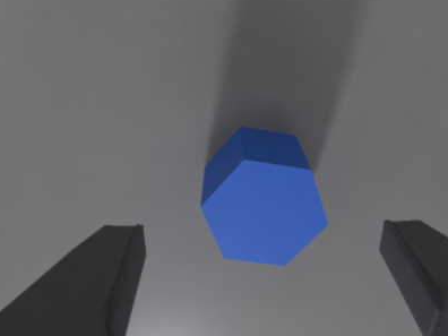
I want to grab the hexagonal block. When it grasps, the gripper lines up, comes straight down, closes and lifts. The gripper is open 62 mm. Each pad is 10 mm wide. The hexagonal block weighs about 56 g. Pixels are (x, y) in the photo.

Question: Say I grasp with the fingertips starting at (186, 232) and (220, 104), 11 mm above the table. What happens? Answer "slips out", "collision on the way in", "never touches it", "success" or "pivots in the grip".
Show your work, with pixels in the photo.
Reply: Way in: clear.
The fingers overlap it by 27 mm from their tips.
They meet a corner or a slope.
That's too steep for friction to hold.
Answer: slips out
